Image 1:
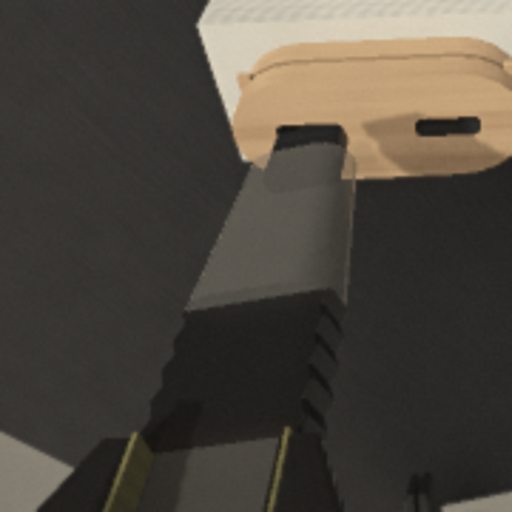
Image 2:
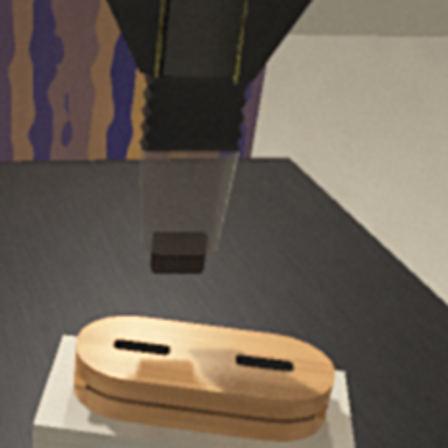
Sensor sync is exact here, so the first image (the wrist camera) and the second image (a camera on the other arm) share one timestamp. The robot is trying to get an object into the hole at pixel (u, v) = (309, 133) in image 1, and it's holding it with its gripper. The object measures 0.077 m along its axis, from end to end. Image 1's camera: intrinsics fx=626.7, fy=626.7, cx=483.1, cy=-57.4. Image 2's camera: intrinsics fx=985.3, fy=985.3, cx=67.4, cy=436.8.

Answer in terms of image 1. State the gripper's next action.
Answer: Roll the object 13.7° clockwise, as seen from its back end. Shift the object 0.8 mm to the left and 18.3 mm further from the camera. Then slide it straight in.

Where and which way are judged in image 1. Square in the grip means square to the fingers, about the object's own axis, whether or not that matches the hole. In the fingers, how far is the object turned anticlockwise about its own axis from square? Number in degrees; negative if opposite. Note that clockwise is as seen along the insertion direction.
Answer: +13.7
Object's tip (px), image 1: (312, 137)
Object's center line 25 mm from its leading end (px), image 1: (281, 252)
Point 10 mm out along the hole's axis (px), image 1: (301, 167)
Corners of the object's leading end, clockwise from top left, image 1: (275, 135), (340, 122), (349, 139), (285, 151)
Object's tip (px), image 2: (176, 270)
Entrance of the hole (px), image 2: (142, 347)
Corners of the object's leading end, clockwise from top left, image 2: (150, 266), (200, 266), (203, 274), (152, 274)
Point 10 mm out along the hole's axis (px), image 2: (145, 315)
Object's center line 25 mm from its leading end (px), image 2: (185, 184)
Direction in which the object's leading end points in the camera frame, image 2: [-0.03, 0.82, 0.57]
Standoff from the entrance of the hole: 16.2 mm
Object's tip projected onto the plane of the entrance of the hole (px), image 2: (169, 321)
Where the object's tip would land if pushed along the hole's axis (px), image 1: (325, 81)
